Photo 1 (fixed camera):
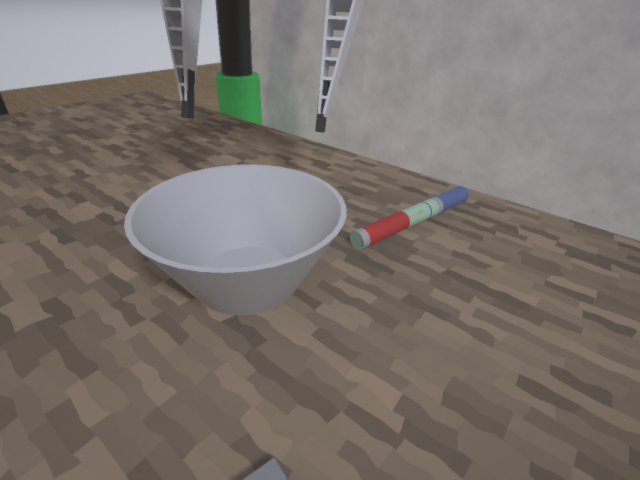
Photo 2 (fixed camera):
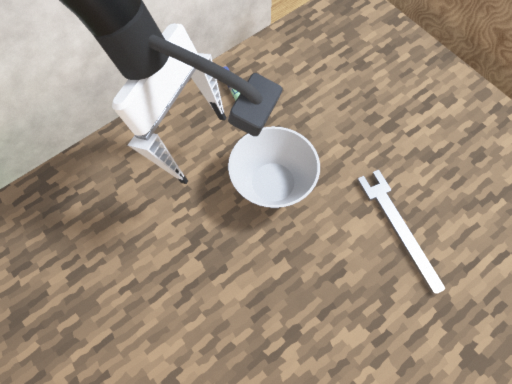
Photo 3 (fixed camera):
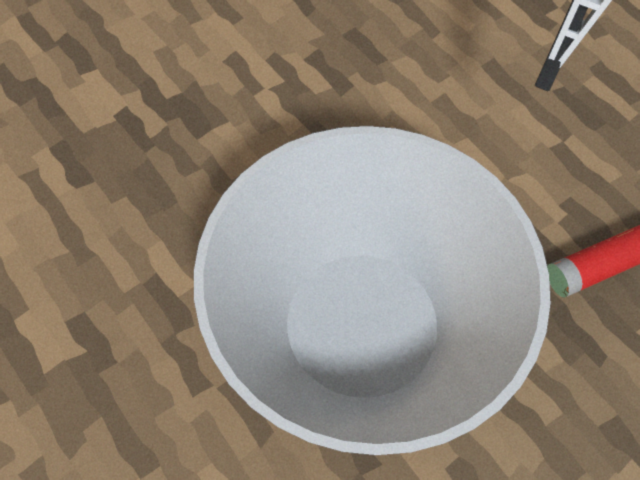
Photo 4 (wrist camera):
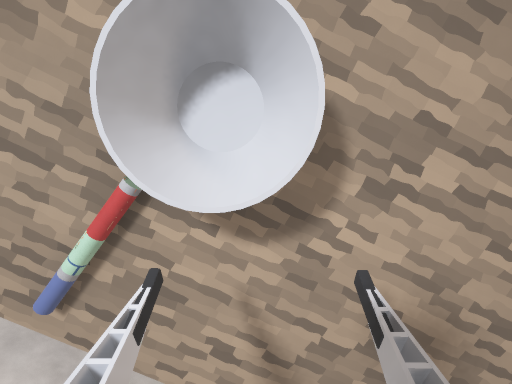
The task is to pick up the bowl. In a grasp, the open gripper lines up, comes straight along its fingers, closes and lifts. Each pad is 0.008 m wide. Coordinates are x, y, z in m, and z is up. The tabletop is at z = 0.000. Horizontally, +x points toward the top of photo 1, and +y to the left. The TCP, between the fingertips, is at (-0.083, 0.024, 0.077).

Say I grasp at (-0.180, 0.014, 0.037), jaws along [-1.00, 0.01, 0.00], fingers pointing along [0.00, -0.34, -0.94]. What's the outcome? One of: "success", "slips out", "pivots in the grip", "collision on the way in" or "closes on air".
collision on the way in

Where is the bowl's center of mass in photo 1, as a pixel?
(244, 248)
